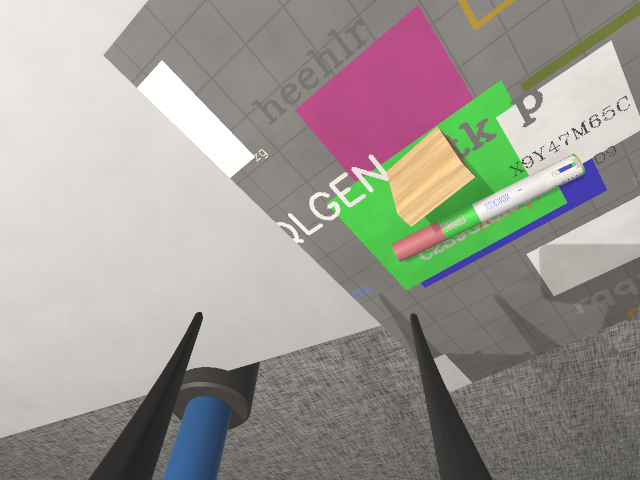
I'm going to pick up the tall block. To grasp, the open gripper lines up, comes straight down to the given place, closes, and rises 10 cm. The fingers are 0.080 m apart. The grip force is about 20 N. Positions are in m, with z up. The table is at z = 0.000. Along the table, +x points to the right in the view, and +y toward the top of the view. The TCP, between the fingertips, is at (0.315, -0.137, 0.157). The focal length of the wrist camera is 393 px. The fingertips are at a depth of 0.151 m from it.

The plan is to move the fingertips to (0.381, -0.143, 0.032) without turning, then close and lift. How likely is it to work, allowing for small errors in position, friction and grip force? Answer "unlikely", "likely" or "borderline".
likely

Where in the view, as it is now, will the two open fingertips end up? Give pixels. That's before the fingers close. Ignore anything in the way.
(356, 185) and (480, 184)

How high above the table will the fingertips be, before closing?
0.032 m

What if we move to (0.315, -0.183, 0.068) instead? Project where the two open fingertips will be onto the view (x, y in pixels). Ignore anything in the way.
(252, 265) and (378, 266)

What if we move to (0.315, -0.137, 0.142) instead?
(212, 288) and (404, 290)
